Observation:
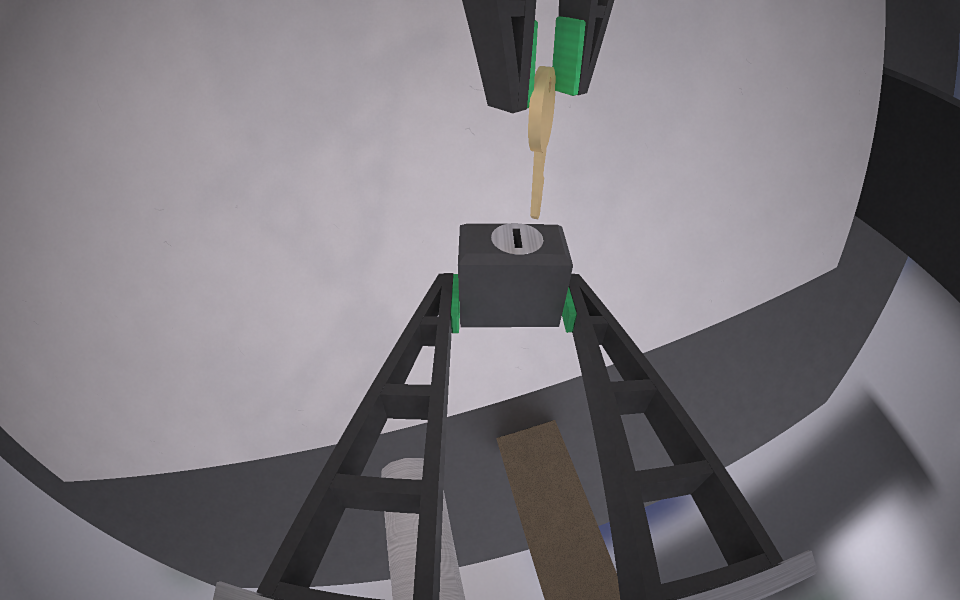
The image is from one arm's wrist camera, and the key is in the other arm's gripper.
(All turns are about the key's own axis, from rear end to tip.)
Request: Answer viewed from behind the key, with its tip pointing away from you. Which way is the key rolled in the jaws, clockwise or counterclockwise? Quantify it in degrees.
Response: Counterclockwise, 27°
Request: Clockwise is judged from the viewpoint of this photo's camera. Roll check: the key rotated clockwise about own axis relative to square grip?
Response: No
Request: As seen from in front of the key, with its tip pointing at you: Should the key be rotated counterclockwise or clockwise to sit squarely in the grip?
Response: Counterclockwise
